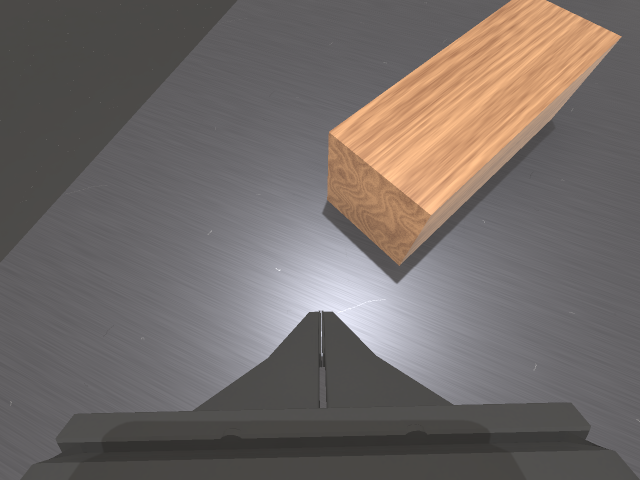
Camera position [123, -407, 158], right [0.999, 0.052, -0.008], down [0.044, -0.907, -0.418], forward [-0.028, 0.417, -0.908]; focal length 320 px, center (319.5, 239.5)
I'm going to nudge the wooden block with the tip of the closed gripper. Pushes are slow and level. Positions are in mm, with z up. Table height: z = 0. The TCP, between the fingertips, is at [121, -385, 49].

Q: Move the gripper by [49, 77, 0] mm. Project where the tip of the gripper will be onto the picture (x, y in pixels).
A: [443, 145]

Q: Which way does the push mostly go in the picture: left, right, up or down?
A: up

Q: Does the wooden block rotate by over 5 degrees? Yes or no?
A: No
